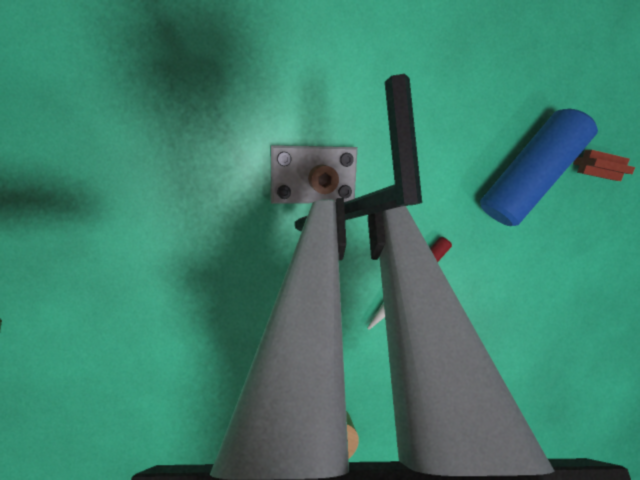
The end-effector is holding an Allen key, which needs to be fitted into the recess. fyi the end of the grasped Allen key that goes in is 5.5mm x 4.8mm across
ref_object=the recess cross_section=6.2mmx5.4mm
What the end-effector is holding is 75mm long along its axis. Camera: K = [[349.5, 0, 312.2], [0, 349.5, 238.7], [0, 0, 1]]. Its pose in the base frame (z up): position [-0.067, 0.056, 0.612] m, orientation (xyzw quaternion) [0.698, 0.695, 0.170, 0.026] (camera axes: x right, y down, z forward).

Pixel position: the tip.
(299, 224)
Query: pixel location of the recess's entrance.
(325, 180)
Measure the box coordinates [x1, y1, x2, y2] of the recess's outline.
[319, 173, 331, 187]
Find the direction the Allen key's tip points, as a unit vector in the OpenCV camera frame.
[-0.37, 0.06, 0.93]
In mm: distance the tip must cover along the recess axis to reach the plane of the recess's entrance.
9 mm
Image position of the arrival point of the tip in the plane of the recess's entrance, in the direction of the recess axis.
(296, 219)
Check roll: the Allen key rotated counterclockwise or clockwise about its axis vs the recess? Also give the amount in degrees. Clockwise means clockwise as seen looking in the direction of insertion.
1° counterclockwise
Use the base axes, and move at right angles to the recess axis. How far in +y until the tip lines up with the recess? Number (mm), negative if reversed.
13
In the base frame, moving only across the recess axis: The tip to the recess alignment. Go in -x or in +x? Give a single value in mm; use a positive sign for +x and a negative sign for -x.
-17
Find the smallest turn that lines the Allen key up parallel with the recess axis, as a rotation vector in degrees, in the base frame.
[10, 19, 0]
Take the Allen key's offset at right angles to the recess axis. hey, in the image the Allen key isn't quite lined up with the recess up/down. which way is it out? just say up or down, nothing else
down
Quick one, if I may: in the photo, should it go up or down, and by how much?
Up, 17 mm
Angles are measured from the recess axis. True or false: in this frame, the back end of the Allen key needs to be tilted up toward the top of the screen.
False
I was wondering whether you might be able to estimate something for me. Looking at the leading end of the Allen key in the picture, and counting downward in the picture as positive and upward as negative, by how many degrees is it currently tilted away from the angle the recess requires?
+19°
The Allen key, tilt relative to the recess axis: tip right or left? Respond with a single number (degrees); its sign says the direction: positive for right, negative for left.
-10
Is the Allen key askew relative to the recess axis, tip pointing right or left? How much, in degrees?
10° left
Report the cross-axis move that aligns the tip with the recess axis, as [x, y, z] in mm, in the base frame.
[-17.3, 12.6, 0.0]
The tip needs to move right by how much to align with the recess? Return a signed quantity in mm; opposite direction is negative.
13
